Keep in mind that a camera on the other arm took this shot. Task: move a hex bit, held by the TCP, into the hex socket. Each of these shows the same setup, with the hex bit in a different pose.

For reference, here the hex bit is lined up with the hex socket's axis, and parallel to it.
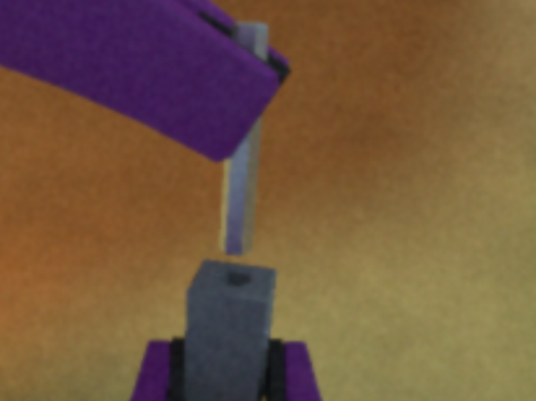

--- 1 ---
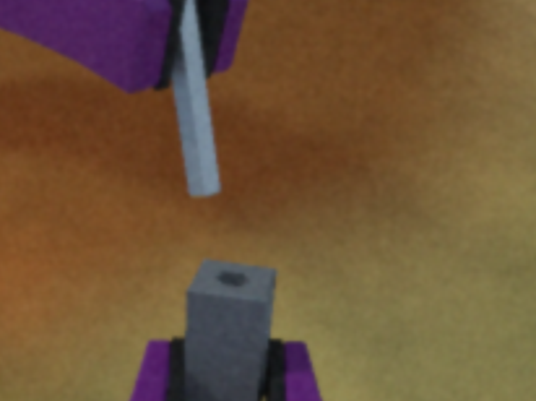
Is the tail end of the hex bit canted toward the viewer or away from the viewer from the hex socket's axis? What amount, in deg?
3 degrees away

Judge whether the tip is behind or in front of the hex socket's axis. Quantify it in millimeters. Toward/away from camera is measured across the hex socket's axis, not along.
3 mm in front

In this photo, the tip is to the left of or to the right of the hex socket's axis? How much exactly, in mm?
5 mm left
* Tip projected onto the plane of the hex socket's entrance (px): (201, 283)
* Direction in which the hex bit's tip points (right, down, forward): [0.13, 0.86, 0.49]
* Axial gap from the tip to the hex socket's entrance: 14 mm

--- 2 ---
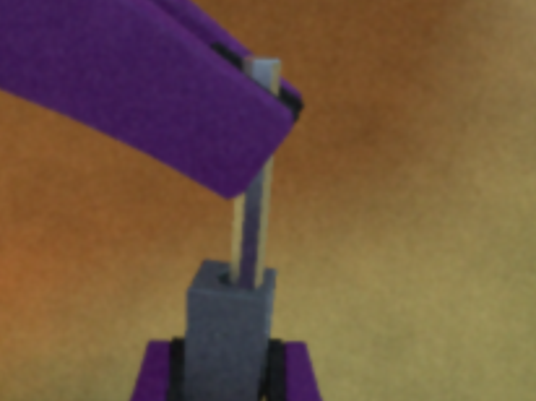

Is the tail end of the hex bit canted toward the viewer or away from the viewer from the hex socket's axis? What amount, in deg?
0 degrees

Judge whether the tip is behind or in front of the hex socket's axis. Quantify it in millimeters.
2 mm in front

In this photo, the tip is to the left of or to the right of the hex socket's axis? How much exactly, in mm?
2 mm right
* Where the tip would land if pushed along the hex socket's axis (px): (245, 284)
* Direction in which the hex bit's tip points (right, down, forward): [-0.05, 0.84, 0.54]
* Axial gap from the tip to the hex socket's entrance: 0 mm

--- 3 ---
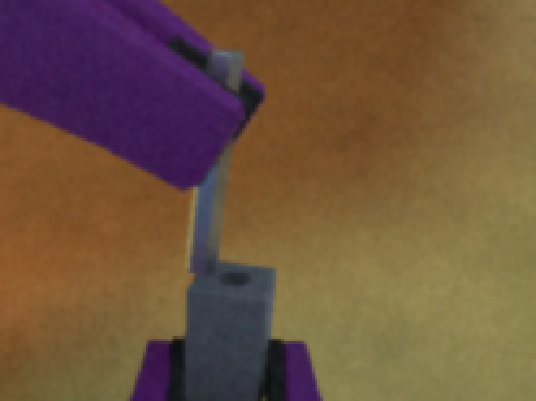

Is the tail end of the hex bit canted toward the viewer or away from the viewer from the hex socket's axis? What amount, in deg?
3 degrees toward

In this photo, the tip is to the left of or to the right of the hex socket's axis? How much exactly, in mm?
5 mm left
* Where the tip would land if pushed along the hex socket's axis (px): (200, 275)
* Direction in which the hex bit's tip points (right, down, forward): [-0.11, 0.81, 0.58]
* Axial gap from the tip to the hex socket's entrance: 1 mm

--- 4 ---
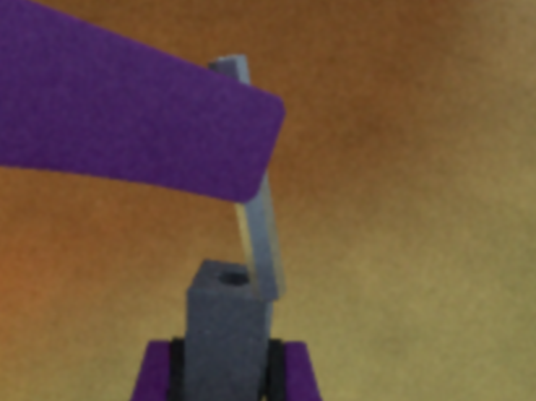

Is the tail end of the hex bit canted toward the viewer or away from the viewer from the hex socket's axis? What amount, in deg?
6 degrees away

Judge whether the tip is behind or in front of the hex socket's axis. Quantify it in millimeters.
7 mm in front

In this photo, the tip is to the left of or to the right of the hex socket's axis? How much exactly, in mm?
5 mm right
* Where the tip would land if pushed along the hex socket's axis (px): (269, 305)
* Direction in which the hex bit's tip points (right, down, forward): [0.19, 0.88, 0.43]
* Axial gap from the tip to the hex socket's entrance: 1 mm

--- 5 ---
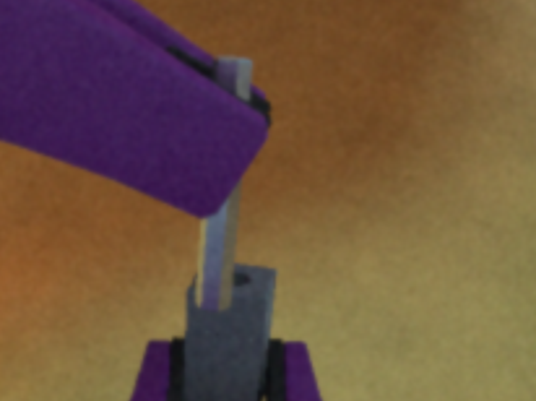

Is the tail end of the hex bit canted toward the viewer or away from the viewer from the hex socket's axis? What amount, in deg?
2 degrees away

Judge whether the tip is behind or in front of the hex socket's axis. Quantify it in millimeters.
11 mm in front

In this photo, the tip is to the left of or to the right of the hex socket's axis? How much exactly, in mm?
3 mm left
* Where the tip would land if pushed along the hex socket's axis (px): (212, 312)
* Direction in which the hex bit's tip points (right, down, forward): [-0.07, 0.86, 0.51]
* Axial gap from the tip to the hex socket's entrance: 1 mm

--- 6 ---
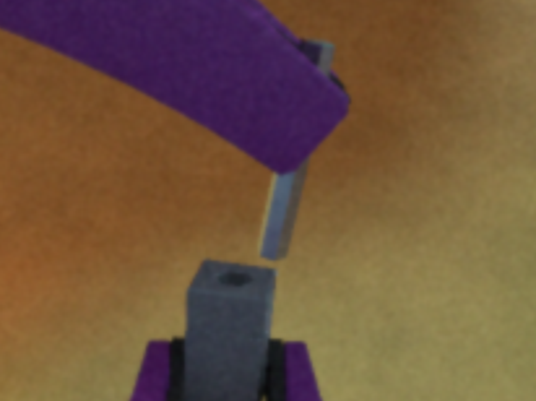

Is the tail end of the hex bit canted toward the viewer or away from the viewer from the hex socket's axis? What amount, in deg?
2 degrees toward

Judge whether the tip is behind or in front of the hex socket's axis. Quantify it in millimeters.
3 mm behind

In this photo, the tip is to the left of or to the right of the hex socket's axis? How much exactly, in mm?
5 mm right
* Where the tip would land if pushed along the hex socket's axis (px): (269, 271)
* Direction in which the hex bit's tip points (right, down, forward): [-0.16, 0.81, 0.57]
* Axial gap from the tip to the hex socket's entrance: 3 mm

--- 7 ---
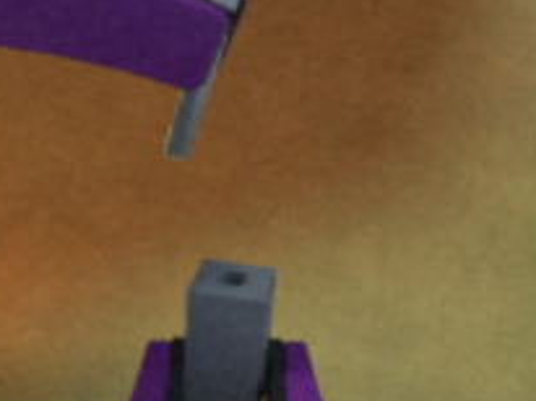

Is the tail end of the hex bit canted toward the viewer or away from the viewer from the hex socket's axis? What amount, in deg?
8 degrees away

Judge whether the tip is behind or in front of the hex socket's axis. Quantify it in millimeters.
19 mm behind

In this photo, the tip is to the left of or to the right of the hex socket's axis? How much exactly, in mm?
10 mm left
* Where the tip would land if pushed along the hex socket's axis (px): (173, 225)
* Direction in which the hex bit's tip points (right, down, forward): [-0.29, 0.87, 0.39]
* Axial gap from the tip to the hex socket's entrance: 12 mm
